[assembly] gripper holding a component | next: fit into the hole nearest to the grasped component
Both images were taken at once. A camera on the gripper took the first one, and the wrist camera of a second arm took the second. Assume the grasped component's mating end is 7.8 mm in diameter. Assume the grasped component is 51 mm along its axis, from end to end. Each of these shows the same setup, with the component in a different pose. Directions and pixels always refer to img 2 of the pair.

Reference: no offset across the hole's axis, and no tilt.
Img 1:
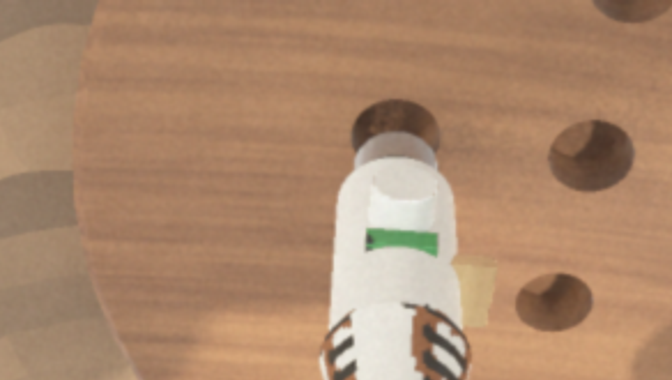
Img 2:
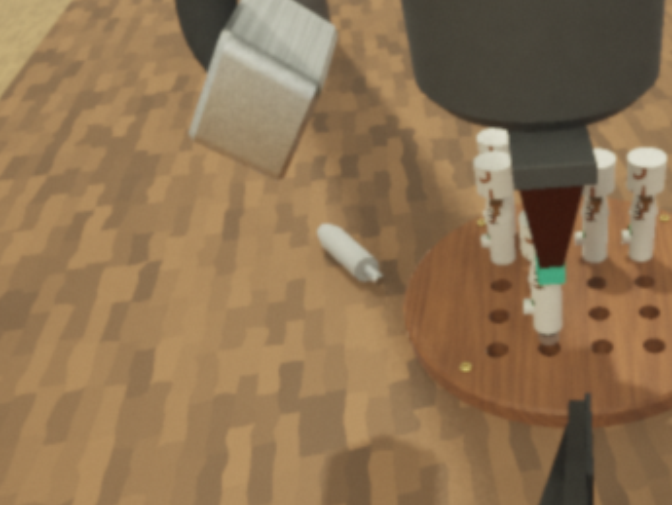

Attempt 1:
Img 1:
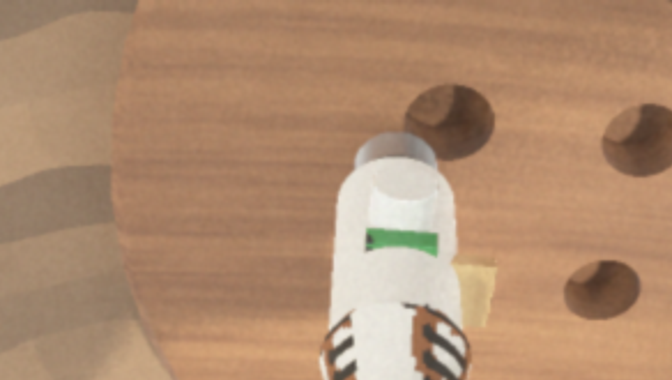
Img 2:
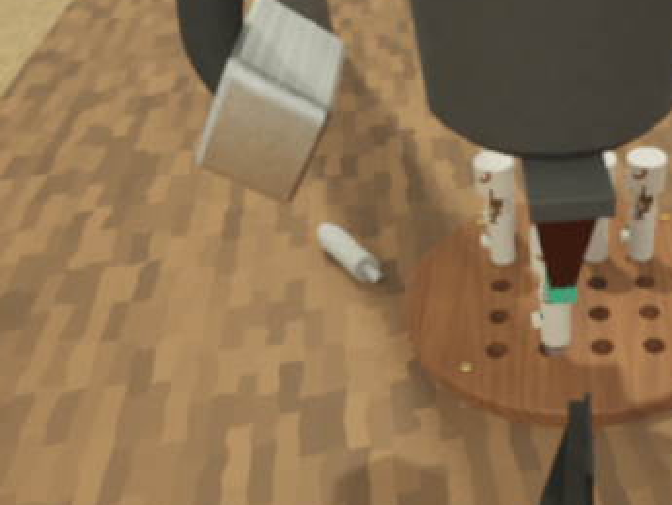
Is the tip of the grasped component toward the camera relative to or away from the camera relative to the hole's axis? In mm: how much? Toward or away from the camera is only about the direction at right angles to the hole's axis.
5.2 mm toward
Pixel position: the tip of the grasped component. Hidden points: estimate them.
(556, 350)
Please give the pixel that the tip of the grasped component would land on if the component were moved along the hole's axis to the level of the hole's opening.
(557, 357)

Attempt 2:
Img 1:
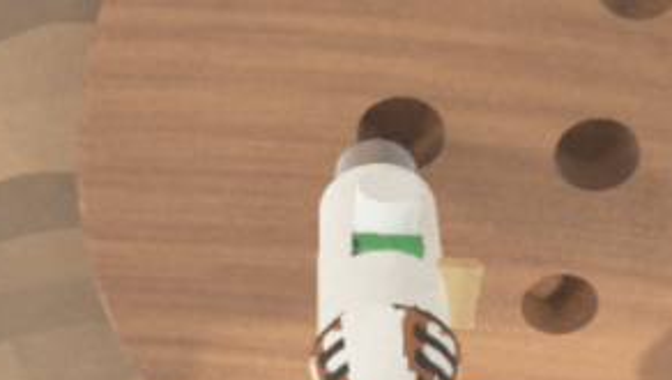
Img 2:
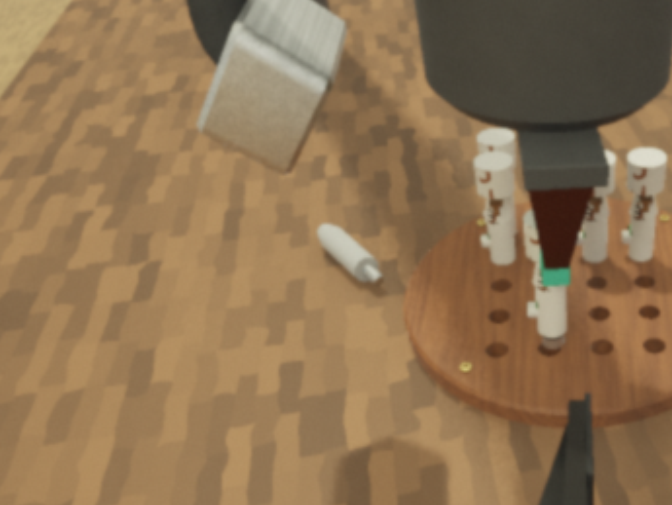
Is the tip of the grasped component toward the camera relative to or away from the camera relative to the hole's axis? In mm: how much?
2.4 mm toward
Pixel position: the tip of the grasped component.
(553, 342)
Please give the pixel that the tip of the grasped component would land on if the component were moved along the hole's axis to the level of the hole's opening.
(553, 352)

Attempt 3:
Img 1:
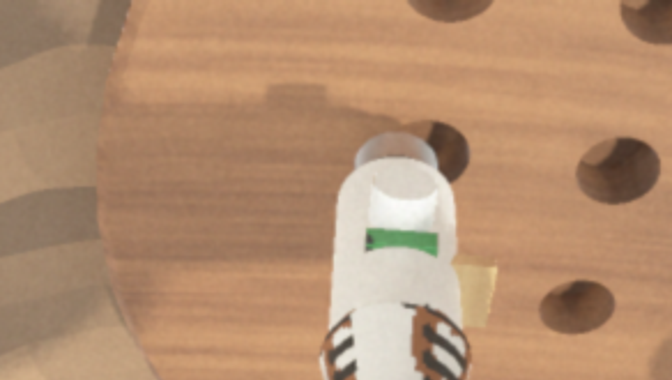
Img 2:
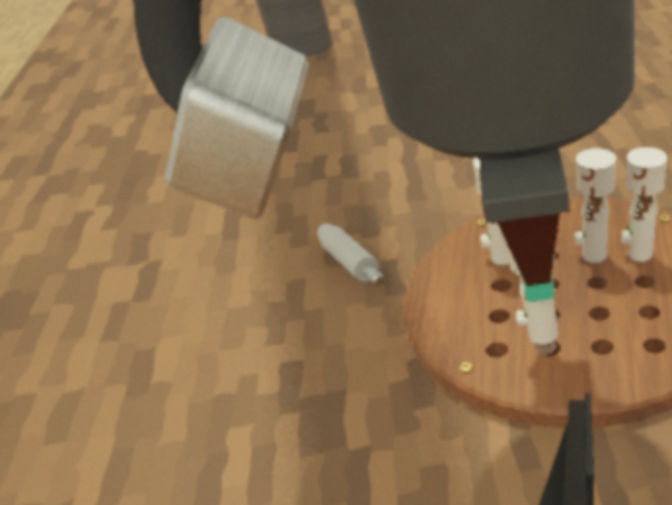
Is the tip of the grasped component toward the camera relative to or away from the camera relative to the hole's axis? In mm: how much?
3.2 mm toward
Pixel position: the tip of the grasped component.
(545, 347)
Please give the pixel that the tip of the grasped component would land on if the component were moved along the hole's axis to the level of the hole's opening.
(545, 354)
